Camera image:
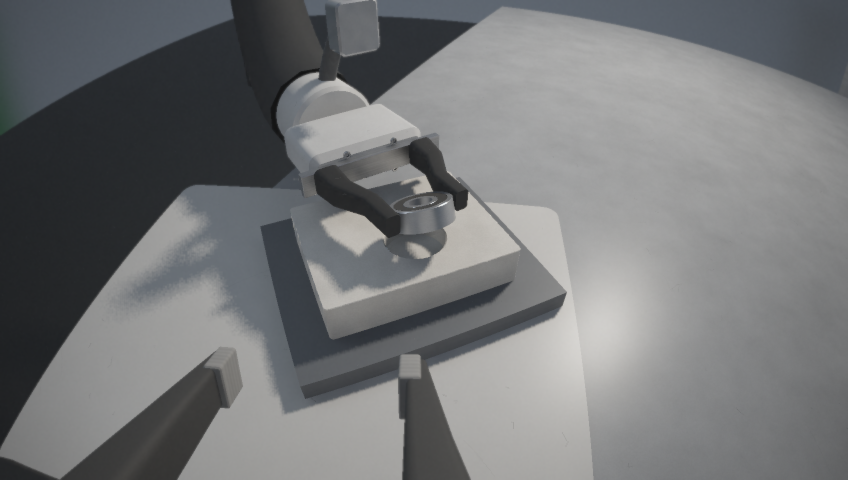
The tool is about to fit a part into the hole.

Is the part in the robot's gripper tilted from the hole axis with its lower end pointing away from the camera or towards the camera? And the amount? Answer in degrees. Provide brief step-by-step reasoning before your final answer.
If it were straight, the part would be seen about 53° from end-on
It's seen about 71° from end-on
Its tail end leans 71 - 53 = 18° away from the camera, so its lower end points towards the camera
Answer: Towards, 18 degrees

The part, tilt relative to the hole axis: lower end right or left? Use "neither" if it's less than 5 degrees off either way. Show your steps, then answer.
Lower end at (424, 222)
10 mm back along its center line: (421, 205)
If it were straight, that would be at (424, 207)
The difference has a component of 3.3 px left
At about 1.8 px/mm, that's 3.3 / 1.8 = 1.8 mm
Its tail end leans asin(1.8 / 10) = 10° that way, so its lower end points right
Answer: Right

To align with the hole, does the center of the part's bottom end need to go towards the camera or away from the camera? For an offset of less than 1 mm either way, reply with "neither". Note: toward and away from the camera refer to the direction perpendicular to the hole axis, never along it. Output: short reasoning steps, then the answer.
Lower end at (424, 222), hole at (414, 237)
Gap along the axis ≈ 15.3 mm
Pushed straight in, it lands at (424, 242)
Its miss has a component of 5.5 px towards the camera
Scale that way ≈ 1.08 px/mm
Offset = 5.5 / 1.08 = 5.1 mm
Answer: Away
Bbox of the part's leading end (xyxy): [393, 210, 455, 234]
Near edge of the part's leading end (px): (422, 233)
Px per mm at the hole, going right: 1.7
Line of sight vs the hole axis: 51 degrees
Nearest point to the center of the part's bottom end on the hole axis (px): (414, 216)
